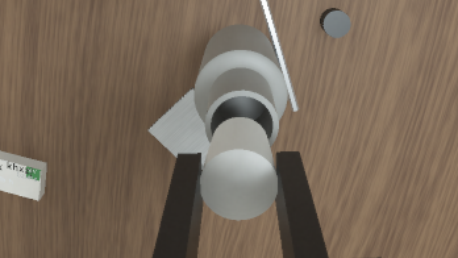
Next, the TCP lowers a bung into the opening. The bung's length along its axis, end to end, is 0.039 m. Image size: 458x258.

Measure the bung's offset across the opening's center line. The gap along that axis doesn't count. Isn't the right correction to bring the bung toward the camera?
Yes
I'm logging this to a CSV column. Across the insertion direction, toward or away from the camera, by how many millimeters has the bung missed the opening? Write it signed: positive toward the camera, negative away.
-6.2
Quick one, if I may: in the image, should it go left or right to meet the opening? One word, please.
right
